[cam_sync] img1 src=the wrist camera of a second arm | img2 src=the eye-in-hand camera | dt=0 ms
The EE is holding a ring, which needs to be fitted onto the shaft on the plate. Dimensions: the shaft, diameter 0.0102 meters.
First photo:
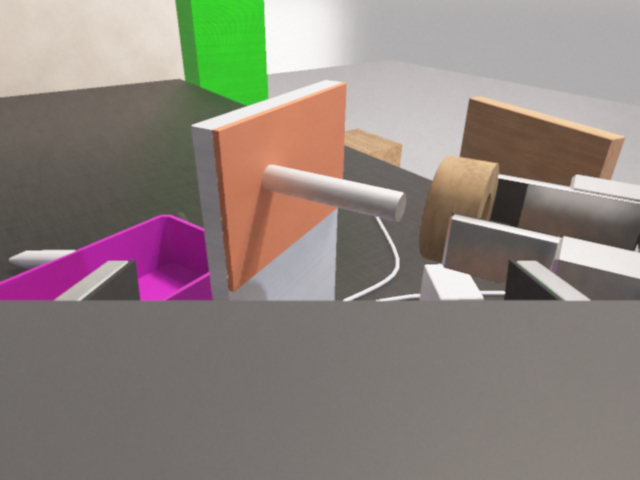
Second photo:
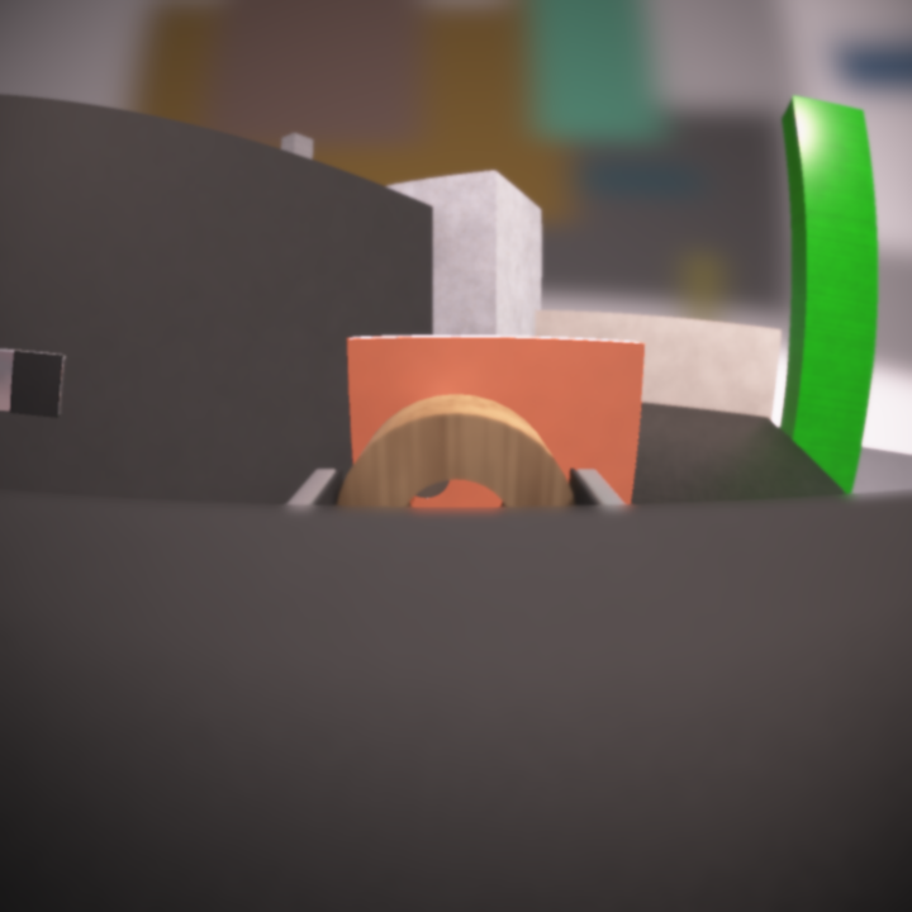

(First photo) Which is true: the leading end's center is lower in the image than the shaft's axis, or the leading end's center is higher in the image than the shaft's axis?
higher
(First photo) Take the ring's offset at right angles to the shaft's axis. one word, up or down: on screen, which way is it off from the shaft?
up
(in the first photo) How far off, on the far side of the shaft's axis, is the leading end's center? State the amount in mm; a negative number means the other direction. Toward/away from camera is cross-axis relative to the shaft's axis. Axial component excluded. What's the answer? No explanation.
+5.6
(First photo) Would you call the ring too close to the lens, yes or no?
No
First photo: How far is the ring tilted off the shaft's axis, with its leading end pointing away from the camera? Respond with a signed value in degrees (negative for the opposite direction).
0
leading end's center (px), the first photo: (436, 207)
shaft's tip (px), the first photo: (401, 207)
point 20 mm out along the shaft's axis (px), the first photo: (458, 220)
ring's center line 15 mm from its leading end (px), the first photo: (480, 217)
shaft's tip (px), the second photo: (425, 474)
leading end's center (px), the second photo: (455, 494)
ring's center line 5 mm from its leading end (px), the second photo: (455, 504)
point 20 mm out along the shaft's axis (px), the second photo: (417, 514)
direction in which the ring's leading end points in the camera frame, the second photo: [0.00, -0.29, 0.96]
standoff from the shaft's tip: 10.8 mm
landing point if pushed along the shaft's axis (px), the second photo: (455, 474)
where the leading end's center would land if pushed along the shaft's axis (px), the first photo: (407, 201)
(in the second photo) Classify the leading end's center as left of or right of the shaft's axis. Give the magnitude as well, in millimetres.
right, 6.1 mm
